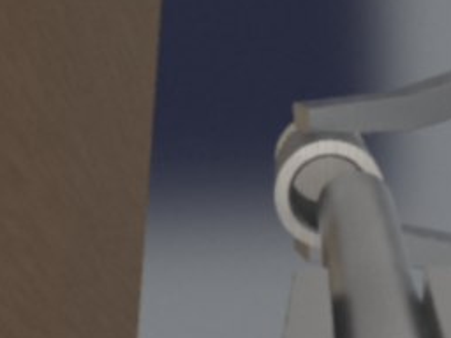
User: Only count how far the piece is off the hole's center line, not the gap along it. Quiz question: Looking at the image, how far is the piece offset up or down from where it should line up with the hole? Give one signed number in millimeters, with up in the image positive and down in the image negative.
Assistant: -1.1 mm
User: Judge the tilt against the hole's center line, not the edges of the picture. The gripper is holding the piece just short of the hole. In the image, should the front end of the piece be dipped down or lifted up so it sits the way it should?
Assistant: down
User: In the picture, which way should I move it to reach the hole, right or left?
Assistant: left
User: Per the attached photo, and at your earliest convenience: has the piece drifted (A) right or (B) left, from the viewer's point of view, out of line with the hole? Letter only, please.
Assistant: A
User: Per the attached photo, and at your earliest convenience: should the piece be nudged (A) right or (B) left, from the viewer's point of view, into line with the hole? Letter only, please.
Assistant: B
